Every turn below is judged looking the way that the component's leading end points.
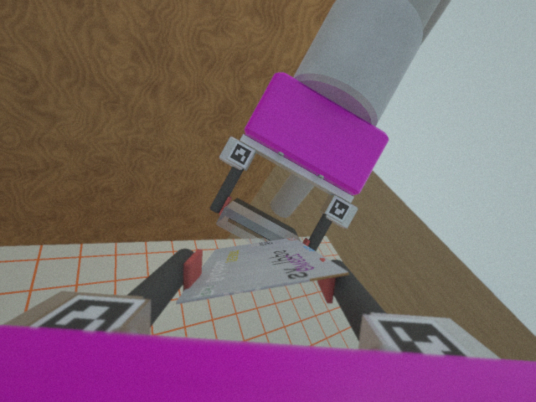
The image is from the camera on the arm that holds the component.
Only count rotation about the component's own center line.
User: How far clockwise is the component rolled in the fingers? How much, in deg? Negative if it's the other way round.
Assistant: -12
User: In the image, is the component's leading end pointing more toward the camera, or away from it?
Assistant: Away
